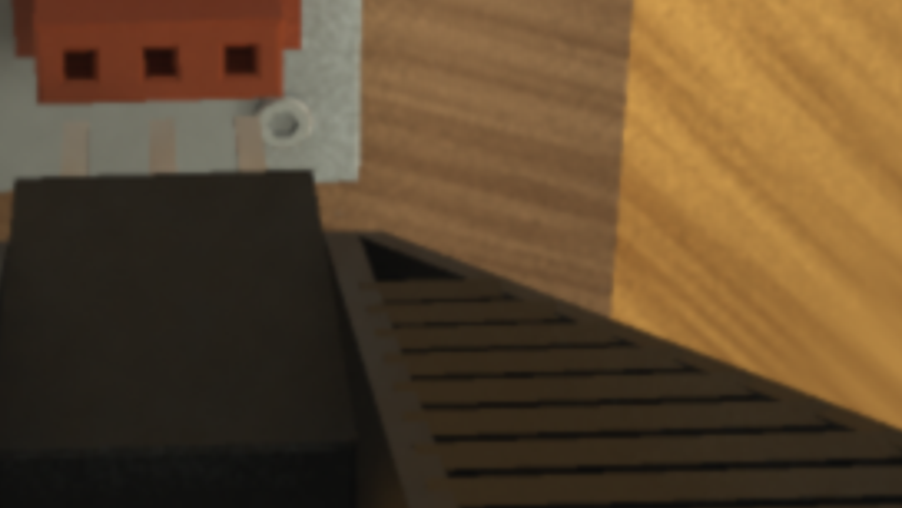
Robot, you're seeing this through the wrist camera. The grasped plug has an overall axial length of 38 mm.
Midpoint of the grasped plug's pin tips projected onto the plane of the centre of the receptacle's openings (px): (159, 64)
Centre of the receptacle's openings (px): (159, 64)

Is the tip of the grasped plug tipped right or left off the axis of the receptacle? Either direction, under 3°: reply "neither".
neither

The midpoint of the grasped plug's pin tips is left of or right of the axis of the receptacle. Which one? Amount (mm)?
0.0 mm
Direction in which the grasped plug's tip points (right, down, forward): [0.01, -0.44, 0.90]
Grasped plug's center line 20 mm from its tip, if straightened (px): (168, 304)
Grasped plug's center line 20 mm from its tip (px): (167, 303)
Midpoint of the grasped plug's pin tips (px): (161, 130)
